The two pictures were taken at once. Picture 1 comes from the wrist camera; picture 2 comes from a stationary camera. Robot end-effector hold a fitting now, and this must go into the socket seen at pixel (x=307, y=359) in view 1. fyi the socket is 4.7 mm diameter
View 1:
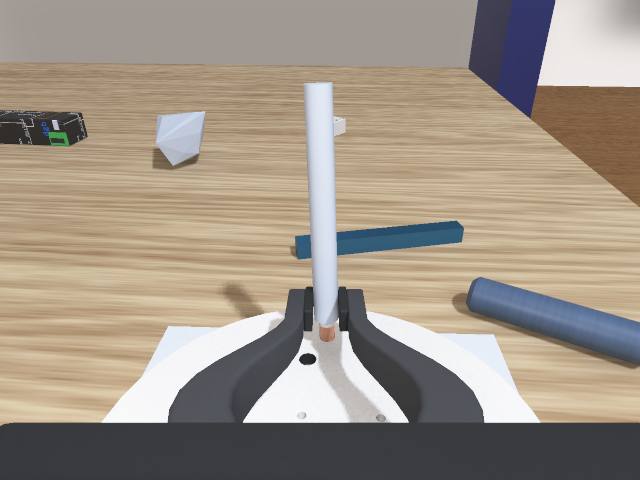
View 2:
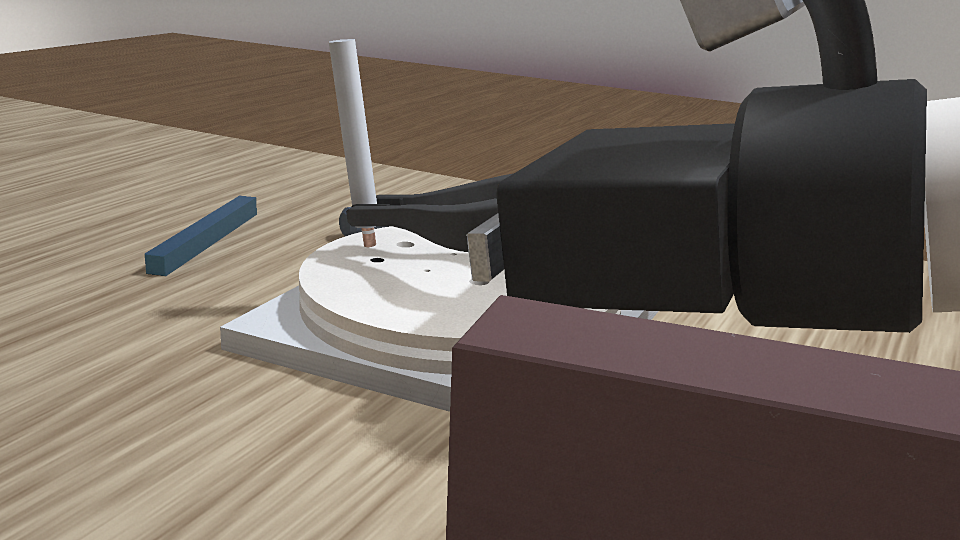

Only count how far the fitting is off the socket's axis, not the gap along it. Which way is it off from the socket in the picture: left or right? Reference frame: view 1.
Right
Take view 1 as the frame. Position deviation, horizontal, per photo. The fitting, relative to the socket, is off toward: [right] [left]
Right
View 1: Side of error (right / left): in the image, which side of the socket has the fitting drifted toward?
Right
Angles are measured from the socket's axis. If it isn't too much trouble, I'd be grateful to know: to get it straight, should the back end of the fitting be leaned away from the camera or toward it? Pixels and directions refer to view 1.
Toward
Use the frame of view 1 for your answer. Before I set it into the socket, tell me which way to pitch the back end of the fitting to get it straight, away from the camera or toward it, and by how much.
Toward the camera by 7.7°
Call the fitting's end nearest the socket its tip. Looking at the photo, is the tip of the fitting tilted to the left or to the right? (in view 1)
To the right.
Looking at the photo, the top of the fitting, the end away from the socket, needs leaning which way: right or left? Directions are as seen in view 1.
right
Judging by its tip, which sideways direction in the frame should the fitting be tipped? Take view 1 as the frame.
Left
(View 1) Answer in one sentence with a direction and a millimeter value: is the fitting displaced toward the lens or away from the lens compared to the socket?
It is displaced 6 mm away from the lens.
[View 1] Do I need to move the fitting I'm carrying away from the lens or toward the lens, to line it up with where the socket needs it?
I need to move it toward the lens.
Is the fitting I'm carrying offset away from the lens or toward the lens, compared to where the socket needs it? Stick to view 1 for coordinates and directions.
It's offset away from the lens.
